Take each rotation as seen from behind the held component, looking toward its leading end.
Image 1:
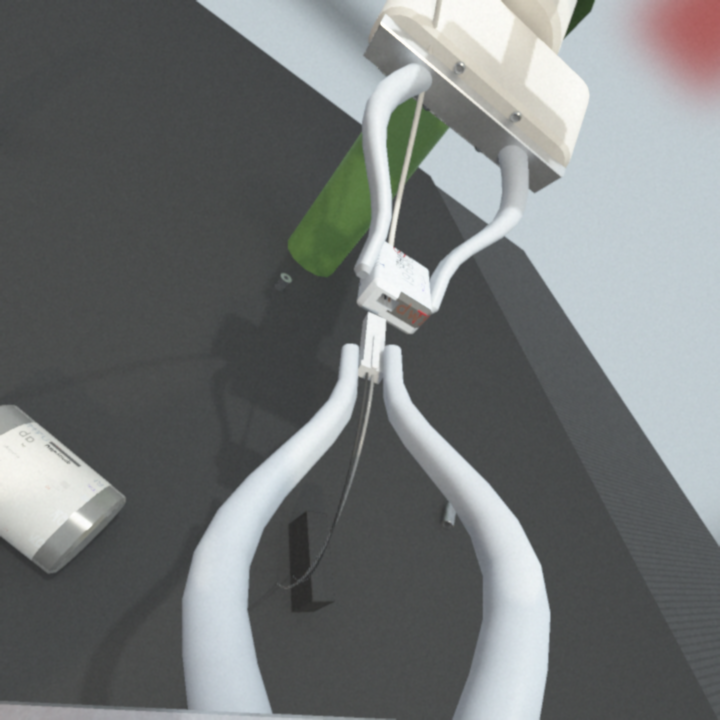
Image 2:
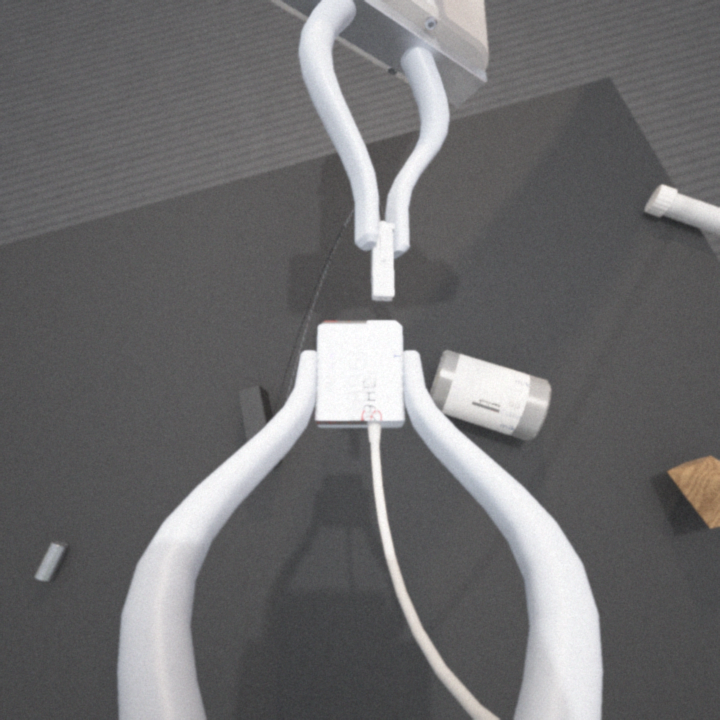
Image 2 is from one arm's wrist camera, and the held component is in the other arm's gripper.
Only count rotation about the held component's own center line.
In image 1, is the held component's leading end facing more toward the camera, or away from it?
away
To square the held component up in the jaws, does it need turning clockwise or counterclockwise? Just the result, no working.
counterclockwise
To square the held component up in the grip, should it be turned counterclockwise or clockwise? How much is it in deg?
25.4° counterclockwise
